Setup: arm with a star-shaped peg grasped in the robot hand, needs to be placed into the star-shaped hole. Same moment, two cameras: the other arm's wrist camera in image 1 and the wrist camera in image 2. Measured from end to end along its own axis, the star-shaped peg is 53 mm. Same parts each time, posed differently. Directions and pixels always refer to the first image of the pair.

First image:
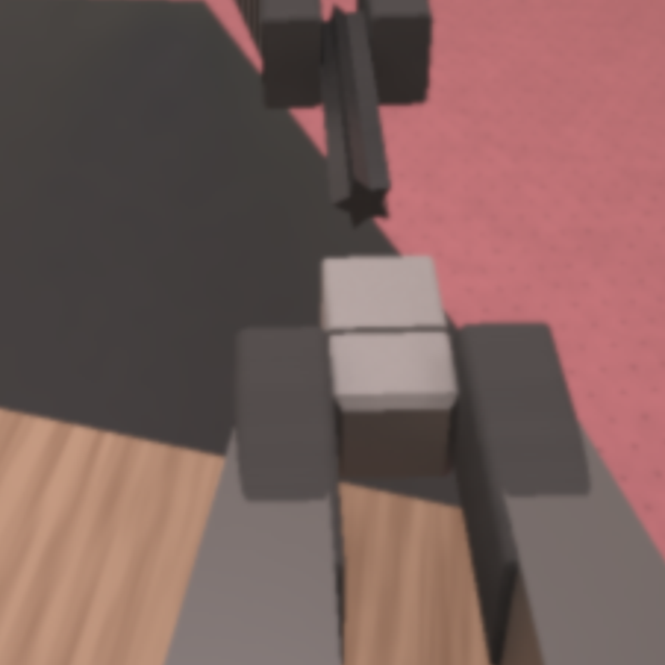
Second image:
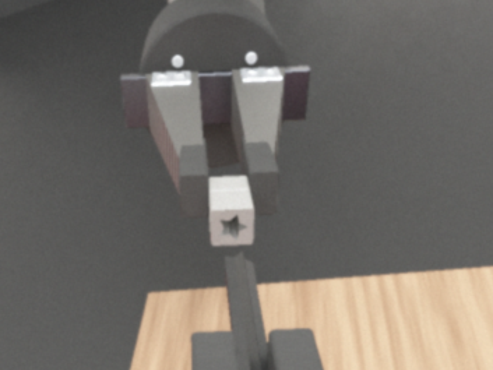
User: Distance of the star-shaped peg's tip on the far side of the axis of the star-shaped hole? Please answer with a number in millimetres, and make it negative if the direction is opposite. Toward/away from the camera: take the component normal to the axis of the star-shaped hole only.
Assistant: 0.0

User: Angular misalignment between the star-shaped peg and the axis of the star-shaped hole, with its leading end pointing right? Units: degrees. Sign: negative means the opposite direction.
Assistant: 0

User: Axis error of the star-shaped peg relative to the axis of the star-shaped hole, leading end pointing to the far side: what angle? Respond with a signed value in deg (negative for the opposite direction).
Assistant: 0

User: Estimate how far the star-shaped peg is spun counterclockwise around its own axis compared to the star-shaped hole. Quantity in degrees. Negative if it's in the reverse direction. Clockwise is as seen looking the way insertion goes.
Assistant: 0

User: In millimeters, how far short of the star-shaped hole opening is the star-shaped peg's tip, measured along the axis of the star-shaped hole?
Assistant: 20.0 mm

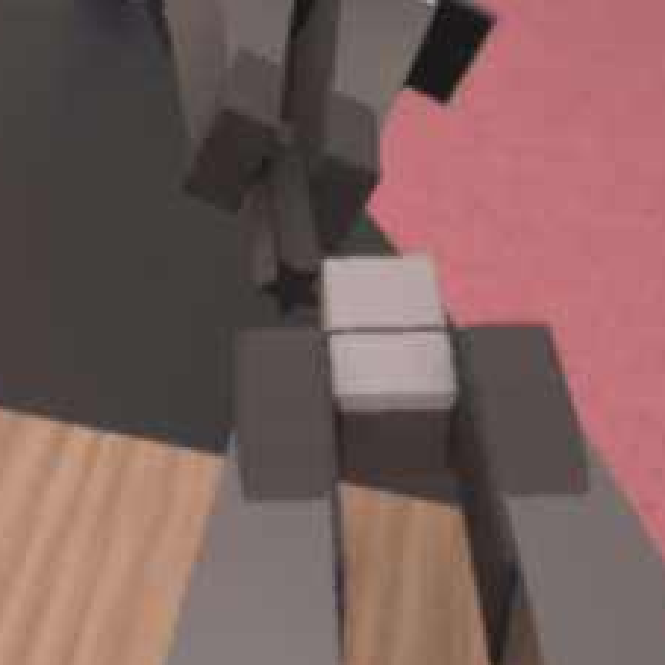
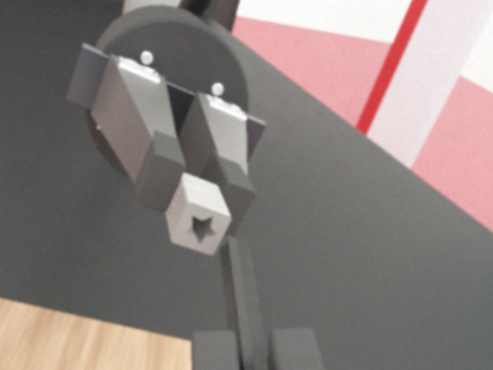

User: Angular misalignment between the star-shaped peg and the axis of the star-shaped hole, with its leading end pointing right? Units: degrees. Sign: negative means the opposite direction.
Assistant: 3

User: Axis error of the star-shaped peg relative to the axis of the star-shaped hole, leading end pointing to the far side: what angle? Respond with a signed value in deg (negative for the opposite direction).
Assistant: -15

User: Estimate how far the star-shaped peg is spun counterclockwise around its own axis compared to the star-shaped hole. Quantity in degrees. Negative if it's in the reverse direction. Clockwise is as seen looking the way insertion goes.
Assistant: 2

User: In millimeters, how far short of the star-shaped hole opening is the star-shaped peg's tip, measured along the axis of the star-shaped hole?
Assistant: 2.6 mm

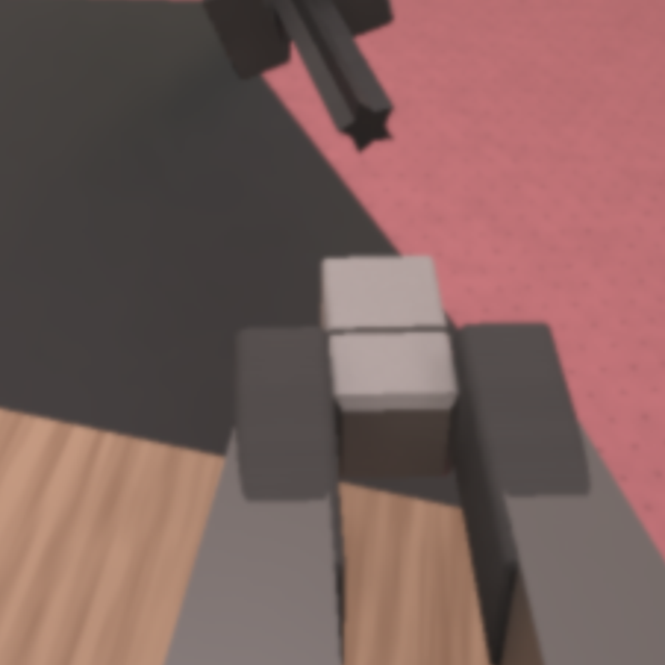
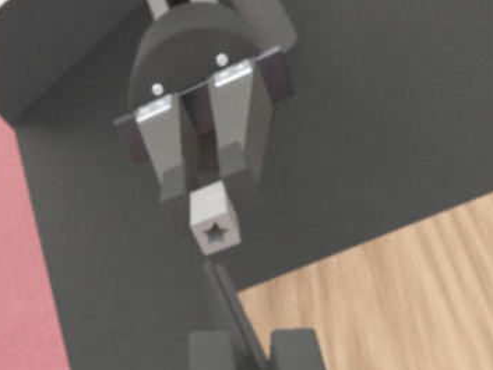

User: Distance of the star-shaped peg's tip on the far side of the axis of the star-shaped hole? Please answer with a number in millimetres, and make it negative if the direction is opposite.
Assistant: -6.0

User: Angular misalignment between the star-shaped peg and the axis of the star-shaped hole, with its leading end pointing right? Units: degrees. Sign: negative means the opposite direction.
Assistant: 11

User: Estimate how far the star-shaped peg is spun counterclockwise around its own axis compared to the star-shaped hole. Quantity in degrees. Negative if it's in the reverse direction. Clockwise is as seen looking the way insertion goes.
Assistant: -1

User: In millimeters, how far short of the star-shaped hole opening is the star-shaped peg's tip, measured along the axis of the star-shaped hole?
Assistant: 29.4 mm
